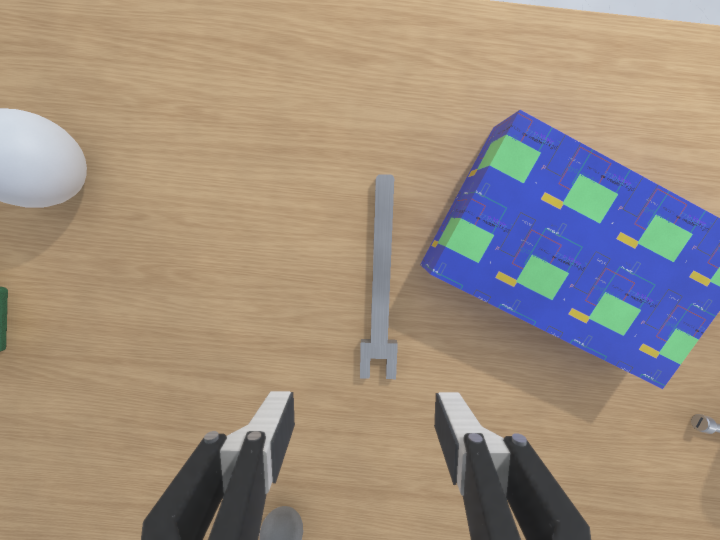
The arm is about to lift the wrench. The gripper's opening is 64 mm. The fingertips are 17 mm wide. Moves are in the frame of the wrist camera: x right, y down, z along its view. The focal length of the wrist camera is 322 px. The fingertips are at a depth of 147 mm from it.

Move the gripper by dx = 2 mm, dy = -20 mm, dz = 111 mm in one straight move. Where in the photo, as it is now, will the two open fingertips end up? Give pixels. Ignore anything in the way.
(324, 324) and (404, 324)

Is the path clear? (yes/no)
yes

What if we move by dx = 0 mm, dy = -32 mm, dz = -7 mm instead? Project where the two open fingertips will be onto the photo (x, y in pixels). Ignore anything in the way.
(291, 342) and (438, 343)

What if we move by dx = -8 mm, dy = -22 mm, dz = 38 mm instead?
(294, 342) and (406, 342)

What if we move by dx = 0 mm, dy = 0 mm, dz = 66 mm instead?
(314, 365) and (411, 365)

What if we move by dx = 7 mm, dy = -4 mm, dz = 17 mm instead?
(315, 385) and (441, 386)

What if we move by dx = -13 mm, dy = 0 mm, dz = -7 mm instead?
(261, 415) and (408, 416)

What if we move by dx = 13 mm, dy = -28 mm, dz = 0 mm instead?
(322, 347) and (463, 347)

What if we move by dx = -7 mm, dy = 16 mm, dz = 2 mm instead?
(279, 441) and (417, 442)

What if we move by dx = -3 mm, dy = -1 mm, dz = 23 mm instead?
(297, 386) and (418, 387)
